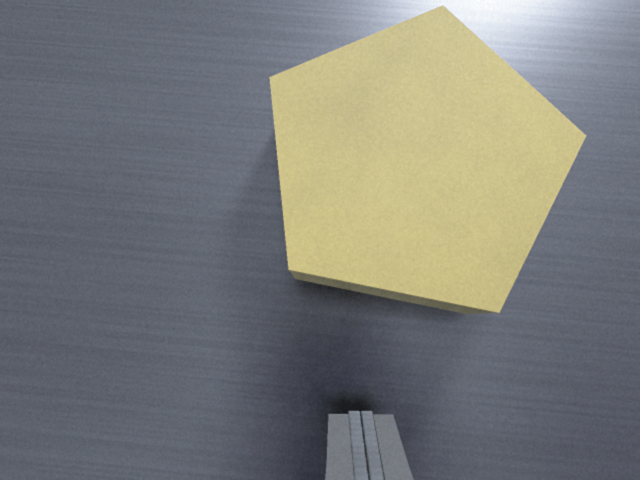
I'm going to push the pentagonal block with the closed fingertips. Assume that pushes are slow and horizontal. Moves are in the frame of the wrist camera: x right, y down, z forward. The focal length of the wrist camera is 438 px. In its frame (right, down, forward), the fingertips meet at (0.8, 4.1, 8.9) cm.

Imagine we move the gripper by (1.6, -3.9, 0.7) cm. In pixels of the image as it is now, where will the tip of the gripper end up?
(431, 248)

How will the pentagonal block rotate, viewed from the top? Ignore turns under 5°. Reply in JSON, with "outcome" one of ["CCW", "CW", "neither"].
{"outcome": "CCW"}
